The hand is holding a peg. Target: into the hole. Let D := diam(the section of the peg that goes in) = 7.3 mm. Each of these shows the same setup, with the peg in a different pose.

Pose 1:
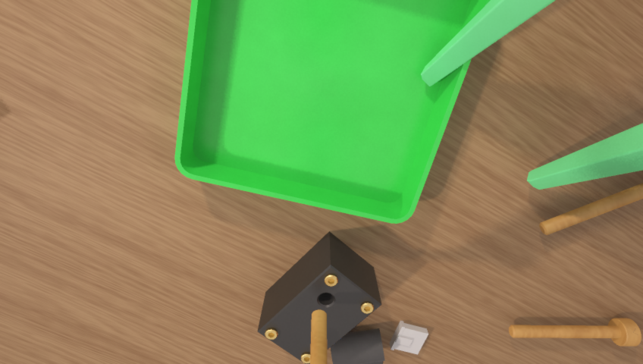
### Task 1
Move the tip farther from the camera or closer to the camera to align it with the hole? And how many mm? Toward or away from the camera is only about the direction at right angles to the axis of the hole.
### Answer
0 mm

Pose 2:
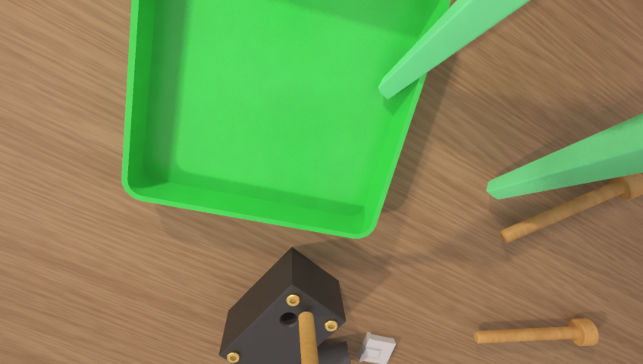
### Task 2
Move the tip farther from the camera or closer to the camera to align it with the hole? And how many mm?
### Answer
Farther, 4 mm

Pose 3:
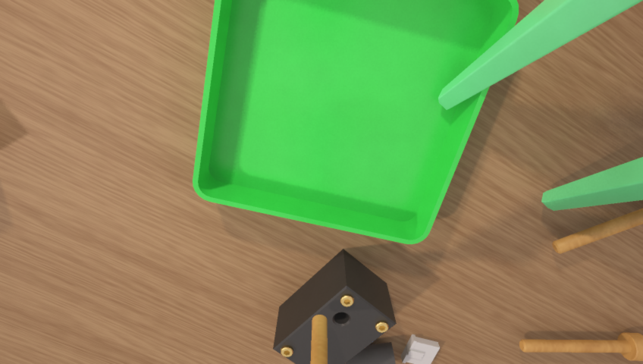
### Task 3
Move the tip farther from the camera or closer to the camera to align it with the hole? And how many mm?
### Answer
Farther, 8 mm

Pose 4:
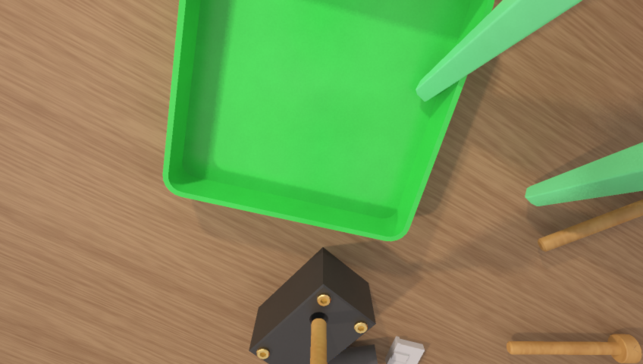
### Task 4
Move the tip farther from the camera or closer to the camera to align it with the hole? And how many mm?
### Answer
0 mm
